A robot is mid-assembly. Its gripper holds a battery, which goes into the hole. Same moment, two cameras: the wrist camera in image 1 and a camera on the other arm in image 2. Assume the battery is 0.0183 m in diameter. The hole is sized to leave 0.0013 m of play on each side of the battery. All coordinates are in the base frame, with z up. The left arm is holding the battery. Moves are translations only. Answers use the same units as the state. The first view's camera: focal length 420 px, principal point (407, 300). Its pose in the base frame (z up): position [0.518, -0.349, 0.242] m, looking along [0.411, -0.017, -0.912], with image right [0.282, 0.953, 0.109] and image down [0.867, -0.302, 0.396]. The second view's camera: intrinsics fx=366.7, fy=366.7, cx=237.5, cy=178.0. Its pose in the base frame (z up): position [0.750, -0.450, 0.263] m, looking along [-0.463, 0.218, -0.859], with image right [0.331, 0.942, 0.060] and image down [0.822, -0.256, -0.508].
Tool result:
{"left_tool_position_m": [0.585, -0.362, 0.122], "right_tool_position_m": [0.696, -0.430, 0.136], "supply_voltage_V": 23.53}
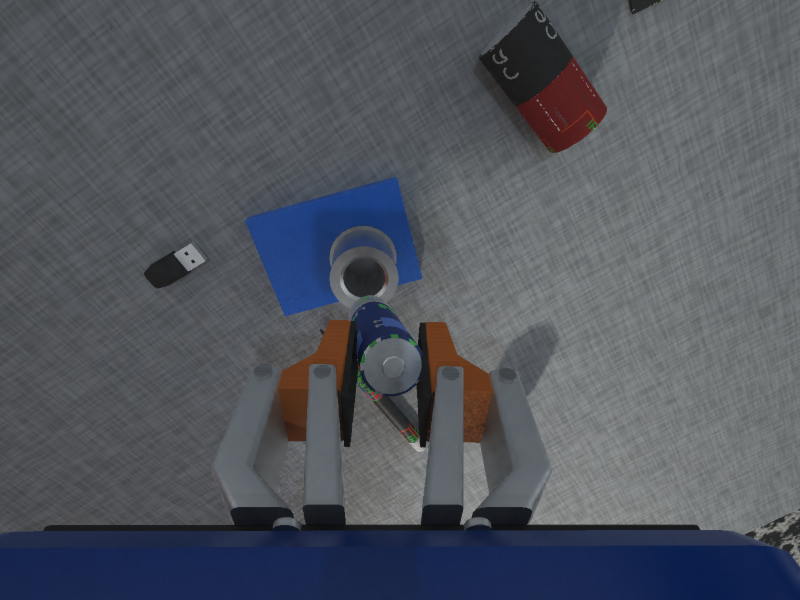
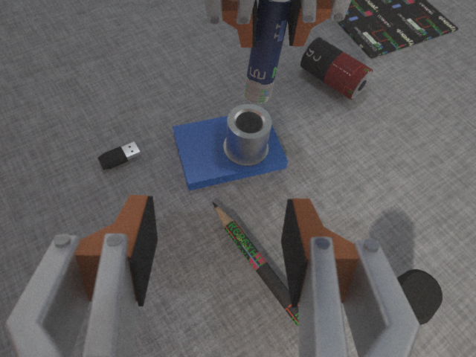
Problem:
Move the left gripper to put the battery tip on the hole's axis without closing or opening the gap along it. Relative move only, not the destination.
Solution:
[-0.005, 0.000, 0.000]
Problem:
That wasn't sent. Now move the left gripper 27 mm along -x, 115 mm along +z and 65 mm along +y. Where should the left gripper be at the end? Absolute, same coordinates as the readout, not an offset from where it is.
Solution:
[0.558, -0.297, 0.237]
